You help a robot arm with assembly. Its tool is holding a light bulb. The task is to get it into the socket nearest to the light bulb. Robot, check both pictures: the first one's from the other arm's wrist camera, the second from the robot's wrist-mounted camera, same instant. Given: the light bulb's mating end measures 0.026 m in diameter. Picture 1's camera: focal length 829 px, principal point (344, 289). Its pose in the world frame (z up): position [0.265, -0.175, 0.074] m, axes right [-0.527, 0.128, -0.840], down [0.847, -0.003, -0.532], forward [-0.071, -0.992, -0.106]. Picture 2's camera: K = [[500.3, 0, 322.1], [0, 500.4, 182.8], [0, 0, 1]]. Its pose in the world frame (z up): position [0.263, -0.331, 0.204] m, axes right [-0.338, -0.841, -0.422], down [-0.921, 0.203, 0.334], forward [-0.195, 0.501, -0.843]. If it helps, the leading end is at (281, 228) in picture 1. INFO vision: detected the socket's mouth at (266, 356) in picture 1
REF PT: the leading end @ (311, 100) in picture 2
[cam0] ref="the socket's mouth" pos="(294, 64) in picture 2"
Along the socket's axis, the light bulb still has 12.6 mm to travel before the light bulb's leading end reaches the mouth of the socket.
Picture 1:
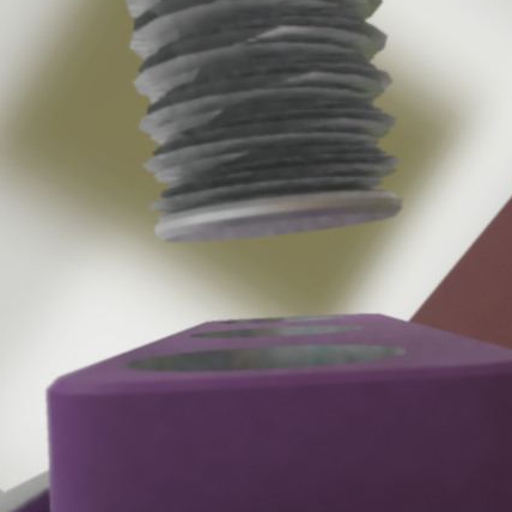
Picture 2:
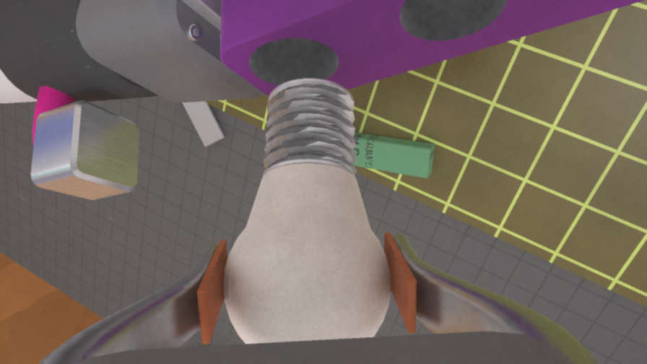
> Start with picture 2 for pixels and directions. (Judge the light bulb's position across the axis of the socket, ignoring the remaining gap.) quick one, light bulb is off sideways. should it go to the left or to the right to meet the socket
to the left

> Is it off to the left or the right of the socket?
right

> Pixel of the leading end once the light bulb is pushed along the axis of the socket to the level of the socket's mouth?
(309, 63)

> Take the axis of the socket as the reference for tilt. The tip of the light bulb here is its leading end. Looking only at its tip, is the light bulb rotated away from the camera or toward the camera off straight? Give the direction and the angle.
Away from the camera, 3°

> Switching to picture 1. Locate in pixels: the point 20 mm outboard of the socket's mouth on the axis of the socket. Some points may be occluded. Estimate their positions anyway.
(256, 149)

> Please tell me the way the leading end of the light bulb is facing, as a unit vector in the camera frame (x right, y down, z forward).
[0.11, 0.99, 0.02]

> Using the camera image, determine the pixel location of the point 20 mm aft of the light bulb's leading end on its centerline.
(258, 32)

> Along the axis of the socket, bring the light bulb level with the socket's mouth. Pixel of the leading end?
(286, 352)

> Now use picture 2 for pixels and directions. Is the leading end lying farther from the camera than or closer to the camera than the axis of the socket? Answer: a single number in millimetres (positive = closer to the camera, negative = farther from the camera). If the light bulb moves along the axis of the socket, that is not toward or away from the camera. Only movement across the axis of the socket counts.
0

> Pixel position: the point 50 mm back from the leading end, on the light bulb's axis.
(307, 269)

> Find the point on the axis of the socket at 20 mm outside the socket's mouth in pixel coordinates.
(295, 124)

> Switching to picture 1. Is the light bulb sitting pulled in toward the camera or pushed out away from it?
Pushed out away from the camera, 4 mm.

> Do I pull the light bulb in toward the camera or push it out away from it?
Pull it in toward the camera, 4 mm.
